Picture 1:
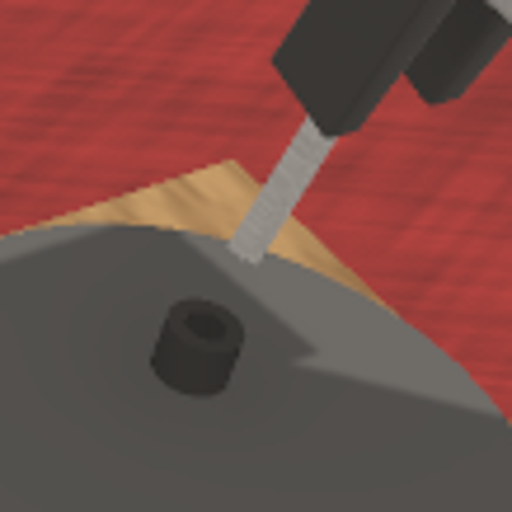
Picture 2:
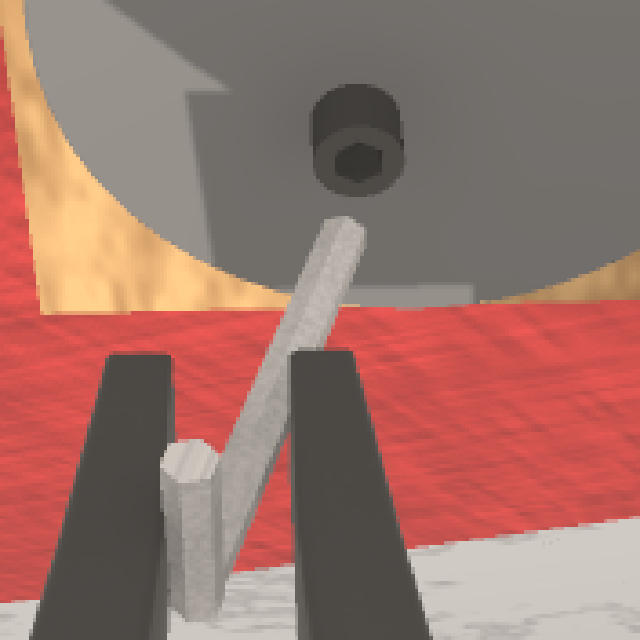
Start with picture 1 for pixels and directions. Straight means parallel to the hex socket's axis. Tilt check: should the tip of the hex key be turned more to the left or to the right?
right
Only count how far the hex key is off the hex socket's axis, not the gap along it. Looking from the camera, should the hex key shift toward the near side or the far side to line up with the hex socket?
Near side
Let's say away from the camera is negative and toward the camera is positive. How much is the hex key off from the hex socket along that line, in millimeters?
-1.4 mm
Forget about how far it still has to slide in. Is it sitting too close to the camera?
No
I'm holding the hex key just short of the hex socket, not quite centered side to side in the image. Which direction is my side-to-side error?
Rightward.
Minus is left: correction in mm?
-0.9 mm
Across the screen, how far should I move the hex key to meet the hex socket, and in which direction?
0.9 mm to the left
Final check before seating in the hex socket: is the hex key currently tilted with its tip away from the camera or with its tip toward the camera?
It is tilted with its tip 16° toward the camera.
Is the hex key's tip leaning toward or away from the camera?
It's leaning toward the camera.
